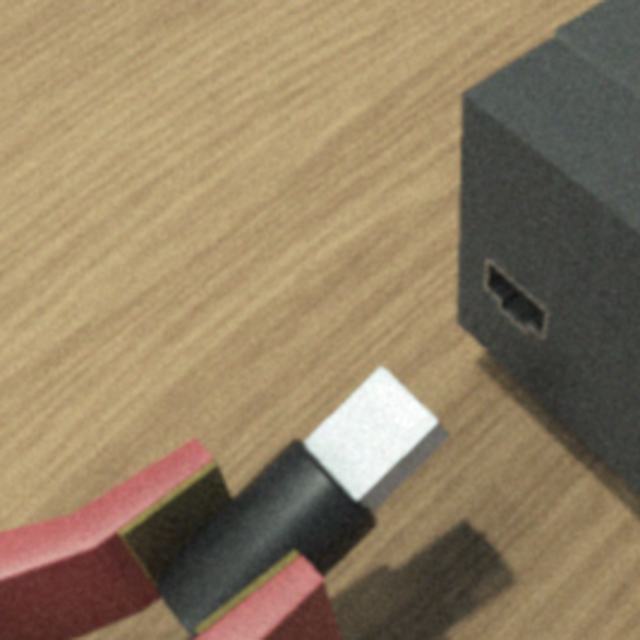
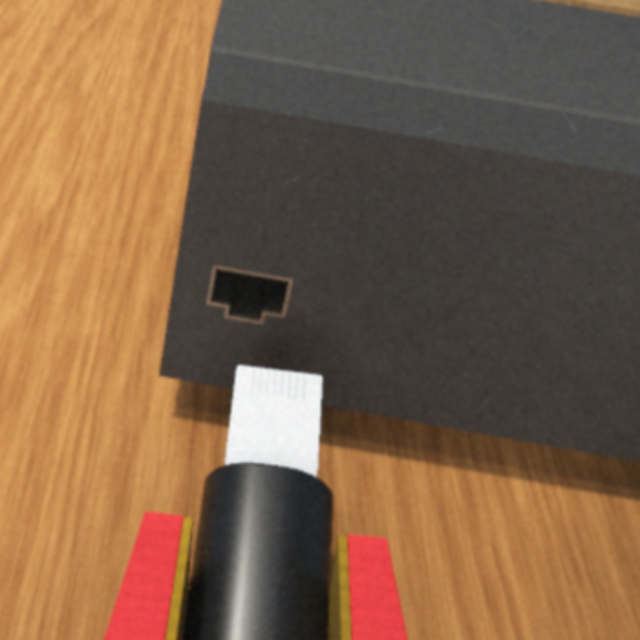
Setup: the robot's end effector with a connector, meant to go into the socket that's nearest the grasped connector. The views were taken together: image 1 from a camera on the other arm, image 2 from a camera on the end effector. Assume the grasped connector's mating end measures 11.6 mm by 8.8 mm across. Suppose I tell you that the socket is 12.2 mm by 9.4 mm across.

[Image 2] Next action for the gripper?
Swing the connector's rear end 15° towards the camera, pivoting on its tip. Roll it 5° clockwise, as seen from its rear end. Move the connector 5 mm left and 5 mm away from the camera. Then push it straight in.
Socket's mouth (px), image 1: (515, 299)
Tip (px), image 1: (416, 401)
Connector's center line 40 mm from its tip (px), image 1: (210, 604)
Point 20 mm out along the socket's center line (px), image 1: (416, 377)
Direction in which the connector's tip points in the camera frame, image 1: [0.71, -0.70, 0.06]
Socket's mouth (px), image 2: (249, 291)
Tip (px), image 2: (278, 382)
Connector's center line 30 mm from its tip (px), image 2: (257, 614)
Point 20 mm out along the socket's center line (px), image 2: (239, 380)
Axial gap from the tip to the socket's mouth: 24 mm
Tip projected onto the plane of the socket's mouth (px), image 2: (284, 272)
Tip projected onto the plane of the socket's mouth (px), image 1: (542, 301)
